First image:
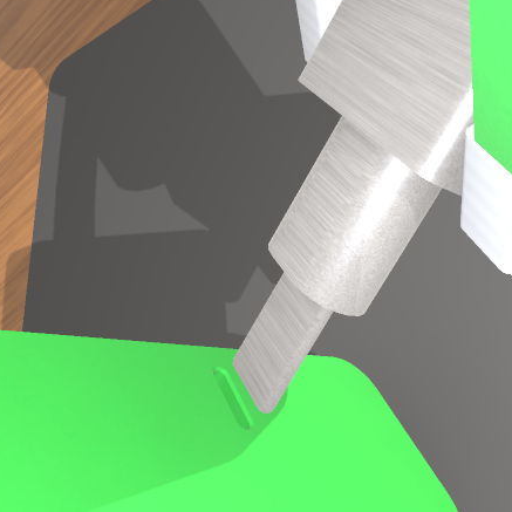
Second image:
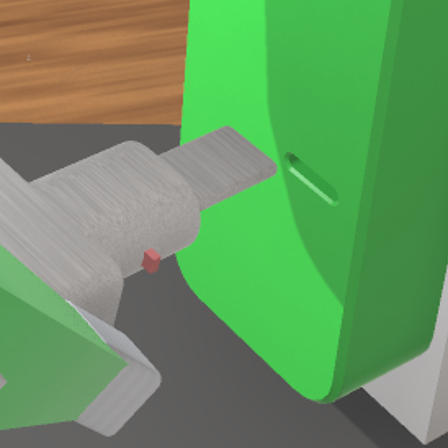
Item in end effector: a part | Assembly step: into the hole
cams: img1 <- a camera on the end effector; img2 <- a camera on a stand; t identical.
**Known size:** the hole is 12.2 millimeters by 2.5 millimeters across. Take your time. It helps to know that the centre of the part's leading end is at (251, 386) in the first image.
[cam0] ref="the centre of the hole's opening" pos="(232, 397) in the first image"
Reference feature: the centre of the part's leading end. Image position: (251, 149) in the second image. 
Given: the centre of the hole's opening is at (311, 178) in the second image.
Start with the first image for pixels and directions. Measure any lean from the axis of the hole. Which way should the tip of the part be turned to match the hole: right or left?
Left
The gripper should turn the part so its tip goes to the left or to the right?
So the tip goes to the left.
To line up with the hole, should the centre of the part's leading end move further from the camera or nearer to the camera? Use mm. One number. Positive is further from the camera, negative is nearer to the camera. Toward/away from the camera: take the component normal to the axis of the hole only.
+7.6
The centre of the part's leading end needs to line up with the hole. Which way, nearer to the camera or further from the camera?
Further
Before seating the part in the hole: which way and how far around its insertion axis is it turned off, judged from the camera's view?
clockwise 6°
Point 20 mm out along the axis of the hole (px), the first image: (307, 309)
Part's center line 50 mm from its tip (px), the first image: (424, 94)
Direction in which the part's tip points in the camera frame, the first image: [-0.51, 0.84, 0.17]
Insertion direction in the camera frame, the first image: [-0.64, 0.75, 0.18]
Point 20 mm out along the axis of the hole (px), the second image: (208, 223)
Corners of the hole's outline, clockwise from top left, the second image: (287, 152), (336, 192), (335, 205), (286, 165)
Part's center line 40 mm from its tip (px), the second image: (49, 243)
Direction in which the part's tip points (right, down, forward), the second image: [0.69, -0.31, 0.65]
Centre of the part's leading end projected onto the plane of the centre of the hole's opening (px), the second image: (293, 132)
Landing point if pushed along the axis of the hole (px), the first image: (218, 424)
